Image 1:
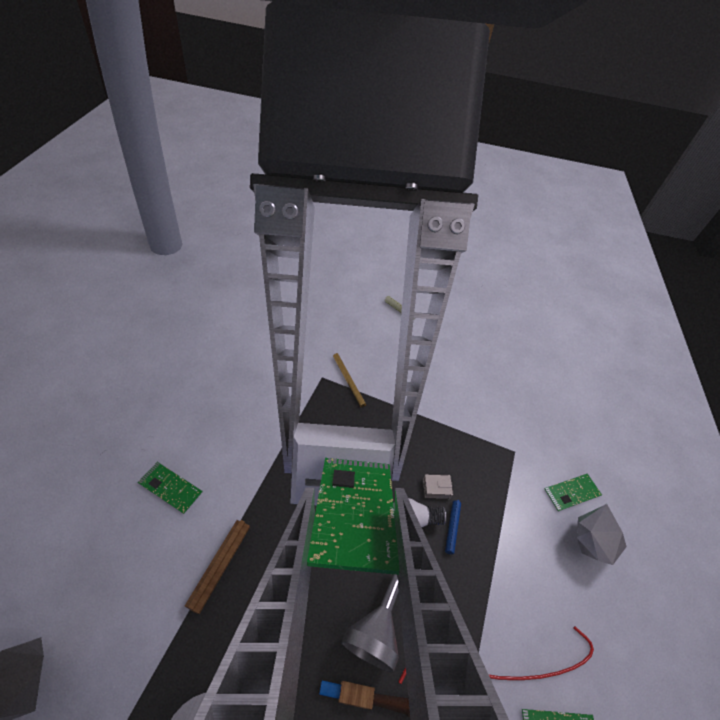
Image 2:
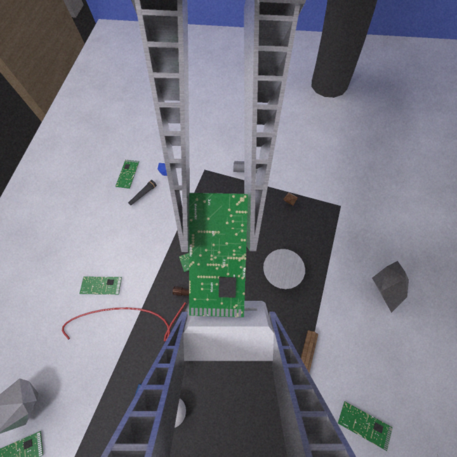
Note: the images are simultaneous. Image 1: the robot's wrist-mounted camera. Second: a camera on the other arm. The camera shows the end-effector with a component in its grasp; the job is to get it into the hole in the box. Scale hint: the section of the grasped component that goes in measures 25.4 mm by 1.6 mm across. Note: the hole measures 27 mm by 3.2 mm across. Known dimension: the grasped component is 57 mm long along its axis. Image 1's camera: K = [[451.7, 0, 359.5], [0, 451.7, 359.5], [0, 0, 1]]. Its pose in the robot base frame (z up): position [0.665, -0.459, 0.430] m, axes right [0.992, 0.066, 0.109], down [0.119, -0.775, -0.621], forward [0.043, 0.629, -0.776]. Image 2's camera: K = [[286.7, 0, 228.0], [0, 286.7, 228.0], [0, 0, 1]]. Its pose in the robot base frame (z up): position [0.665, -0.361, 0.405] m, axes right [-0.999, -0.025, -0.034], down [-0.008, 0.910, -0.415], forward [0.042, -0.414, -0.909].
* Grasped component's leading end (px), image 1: (357, 462)
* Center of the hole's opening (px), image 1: (338, 484)
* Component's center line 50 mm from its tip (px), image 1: (353, 551)
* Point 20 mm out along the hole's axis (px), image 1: (336, 513)
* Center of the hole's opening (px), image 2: (230, 309)
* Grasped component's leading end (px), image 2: (216, 315)
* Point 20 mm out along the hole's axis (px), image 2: (230, 271)
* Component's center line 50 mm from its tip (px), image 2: (218, 209)
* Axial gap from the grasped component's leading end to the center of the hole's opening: 3 mm
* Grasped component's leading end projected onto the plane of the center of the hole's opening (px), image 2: (216, 321)
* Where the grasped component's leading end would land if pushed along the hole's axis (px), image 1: (357, 459)
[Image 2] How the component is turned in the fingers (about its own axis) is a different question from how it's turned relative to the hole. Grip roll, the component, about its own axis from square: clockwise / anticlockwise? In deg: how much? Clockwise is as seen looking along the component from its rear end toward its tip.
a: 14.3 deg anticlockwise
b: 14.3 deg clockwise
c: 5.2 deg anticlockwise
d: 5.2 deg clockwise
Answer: d
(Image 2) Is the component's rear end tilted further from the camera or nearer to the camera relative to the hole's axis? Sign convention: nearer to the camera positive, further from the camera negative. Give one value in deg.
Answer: -1.8
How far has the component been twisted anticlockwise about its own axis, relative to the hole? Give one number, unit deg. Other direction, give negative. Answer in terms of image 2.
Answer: -1.2
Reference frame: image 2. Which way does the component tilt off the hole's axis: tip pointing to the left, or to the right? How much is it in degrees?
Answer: Left, 1.3 deg
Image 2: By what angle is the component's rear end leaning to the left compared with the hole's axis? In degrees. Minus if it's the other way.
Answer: -1.3
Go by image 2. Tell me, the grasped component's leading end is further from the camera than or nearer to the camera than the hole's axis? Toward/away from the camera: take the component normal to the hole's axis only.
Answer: Nearer
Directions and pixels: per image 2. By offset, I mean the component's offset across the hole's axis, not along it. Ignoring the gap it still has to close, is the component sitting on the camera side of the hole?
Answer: Yes
